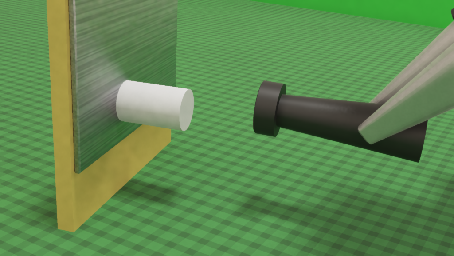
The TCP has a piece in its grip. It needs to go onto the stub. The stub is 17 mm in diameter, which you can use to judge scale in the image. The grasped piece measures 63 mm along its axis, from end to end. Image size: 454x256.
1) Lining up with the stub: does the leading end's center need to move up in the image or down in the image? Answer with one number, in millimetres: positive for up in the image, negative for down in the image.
-6

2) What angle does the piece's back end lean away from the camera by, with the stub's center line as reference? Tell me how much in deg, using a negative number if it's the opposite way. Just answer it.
+1

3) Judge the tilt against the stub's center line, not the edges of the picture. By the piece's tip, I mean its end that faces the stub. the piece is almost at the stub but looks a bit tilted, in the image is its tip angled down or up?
its tip is angled up.

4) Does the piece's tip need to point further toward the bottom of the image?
Yes

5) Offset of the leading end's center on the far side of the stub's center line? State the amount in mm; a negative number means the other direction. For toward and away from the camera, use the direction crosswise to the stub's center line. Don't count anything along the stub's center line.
+4

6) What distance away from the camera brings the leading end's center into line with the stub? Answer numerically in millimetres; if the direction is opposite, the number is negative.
-4
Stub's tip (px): (186, 110)
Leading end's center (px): (259, 106)
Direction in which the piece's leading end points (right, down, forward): [-0.96, -0.18, 0.24]
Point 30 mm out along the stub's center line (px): (258, 121)
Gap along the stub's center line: 29 mm
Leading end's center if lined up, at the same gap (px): (255, 120)
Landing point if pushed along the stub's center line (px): (191, 97)
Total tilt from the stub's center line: 2°
